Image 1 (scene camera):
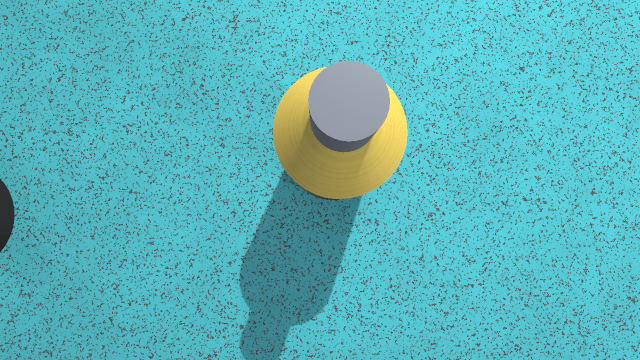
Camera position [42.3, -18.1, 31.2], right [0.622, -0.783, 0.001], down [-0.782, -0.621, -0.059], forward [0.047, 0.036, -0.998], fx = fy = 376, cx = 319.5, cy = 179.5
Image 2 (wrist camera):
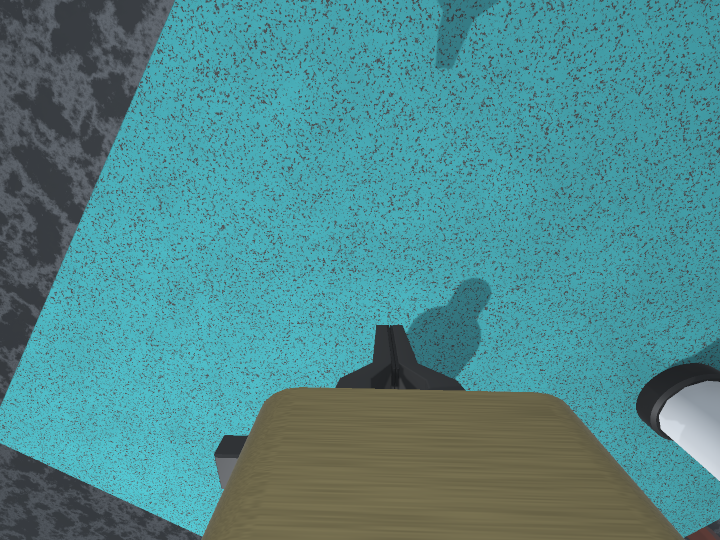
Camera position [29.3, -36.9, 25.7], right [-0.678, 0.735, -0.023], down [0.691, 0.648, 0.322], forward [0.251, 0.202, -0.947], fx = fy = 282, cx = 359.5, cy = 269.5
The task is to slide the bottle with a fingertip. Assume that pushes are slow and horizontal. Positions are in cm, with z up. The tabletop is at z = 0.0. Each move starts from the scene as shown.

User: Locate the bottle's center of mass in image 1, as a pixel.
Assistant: [335, 147]

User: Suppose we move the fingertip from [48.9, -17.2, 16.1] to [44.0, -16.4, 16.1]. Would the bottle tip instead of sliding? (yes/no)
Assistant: yes

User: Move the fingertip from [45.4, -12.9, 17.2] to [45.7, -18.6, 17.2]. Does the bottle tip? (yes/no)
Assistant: yes
